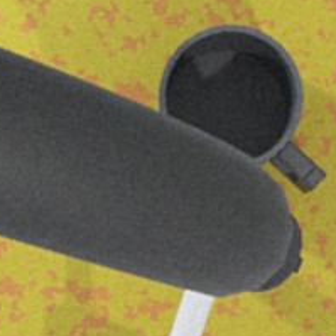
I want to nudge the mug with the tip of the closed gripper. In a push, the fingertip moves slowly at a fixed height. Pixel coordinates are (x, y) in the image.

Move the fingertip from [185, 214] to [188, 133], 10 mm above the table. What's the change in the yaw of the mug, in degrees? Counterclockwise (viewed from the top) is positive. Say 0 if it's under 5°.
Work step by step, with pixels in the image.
In the image, it goes mostly up.
The center of mass is at [235, 113]. Projected to the push's height, it's at [232, 117].
The push's line passes left of the center of mass.
Pushing up, left of the center of mass, turns it clockwise.
Answer: -16
